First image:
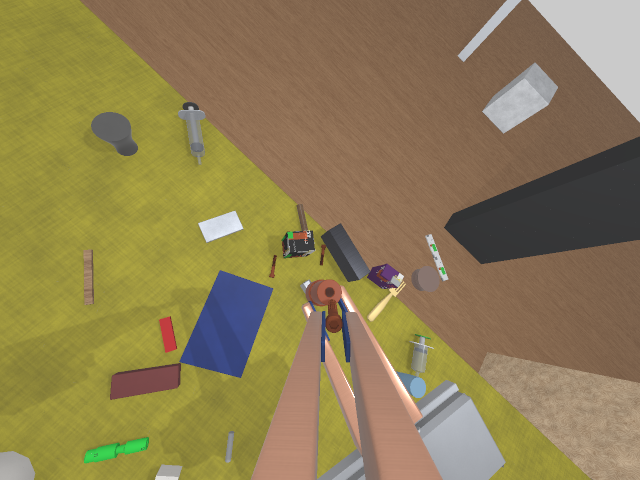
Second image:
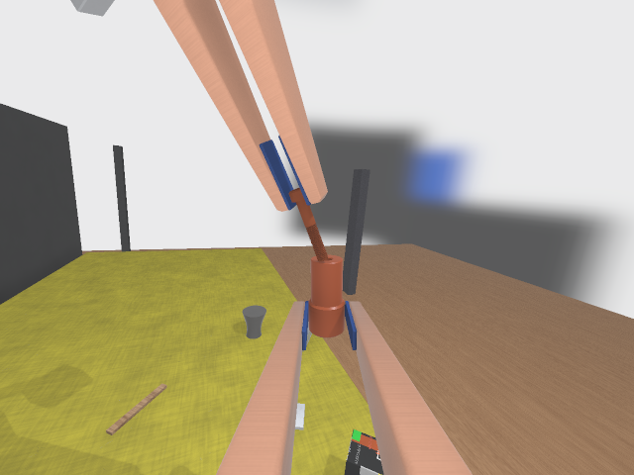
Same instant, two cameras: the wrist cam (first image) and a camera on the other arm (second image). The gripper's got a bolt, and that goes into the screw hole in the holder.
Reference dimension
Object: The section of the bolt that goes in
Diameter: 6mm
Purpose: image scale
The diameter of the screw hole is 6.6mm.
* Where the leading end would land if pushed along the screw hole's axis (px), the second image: (323, 262)
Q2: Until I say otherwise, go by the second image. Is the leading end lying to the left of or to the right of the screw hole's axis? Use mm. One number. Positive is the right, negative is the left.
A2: -2.0
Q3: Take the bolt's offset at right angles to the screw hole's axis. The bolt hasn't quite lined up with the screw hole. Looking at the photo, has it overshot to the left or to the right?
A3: It has overshot to the left.
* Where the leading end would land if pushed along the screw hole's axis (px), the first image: (331, 303)
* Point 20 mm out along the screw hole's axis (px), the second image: (326, 223)
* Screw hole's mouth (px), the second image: (326, 258)
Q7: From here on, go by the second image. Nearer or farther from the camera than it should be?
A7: nearer
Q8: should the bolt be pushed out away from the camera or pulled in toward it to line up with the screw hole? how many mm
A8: pushed out away from the camera, 7.2 mm
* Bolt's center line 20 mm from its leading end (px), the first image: (333, 312)
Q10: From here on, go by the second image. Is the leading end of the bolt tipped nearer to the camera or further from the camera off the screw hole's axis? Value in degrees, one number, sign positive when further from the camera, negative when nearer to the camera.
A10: 8
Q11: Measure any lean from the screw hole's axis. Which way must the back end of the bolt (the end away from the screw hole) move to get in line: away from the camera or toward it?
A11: Away from the camera
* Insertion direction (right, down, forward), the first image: [-0.21, 0.21, 0.95]
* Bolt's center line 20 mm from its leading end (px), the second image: (310, 224)
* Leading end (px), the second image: (323, 259)
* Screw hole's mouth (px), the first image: (329, 292)
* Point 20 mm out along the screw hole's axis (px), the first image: (337, 291)
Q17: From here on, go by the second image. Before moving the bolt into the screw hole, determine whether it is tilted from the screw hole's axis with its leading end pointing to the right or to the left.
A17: Right
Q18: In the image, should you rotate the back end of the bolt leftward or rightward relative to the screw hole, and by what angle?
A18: Rightward, 19°
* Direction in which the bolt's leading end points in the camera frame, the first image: [0.02, -0.04, 1.00]
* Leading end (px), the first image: (332, 303)
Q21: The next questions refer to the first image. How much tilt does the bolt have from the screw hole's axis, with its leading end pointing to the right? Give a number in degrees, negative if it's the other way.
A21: 13
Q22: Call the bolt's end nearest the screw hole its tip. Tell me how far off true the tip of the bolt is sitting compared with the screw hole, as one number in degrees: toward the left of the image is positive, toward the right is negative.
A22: -13°
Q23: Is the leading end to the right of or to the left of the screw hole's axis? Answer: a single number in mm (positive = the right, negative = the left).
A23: 1.3
